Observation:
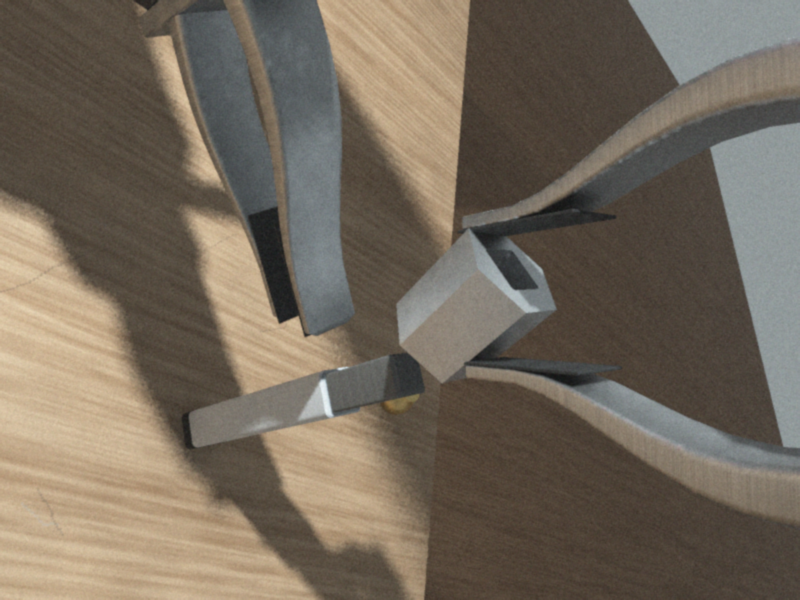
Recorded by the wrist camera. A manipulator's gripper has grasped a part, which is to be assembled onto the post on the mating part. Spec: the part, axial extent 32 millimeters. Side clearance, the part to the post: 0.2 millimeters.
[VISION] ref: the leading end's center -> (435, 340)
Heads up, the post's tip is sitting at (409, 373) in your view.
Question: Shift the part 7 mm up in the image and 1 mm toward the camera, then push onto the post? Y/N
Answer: No. That move goes the wrong way. Tilt the part's tail end 21° down in the image, pivoting on its leading end. Move the part 7 mm down in the image and 1 mm toward the camera. Then guide it straight on.
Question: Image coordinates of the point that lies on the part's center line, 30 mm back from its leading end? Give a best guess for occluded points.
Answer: (506, 274)
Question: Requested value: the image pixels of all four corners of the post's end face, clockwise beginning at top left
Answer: (393, 357), (417, 354), (425, 388), (401, 393)
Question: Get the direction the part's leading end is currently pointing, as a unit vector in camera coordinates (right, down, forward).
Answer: [-0.57, 0.61, 0.55]
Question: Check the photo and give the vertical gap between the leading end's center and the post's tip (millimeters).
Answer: 12 mm
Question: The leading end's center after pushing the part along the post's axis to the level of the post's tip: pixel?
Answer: (406, 349)
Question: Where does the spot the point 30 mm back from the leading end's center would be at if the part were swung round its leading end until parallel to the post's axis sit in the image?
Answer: (526, 312)
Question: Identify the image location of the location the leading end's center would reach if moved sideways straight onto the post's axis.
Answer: (439, 365)
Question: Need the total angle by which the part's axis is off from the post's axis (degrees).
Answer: 21°
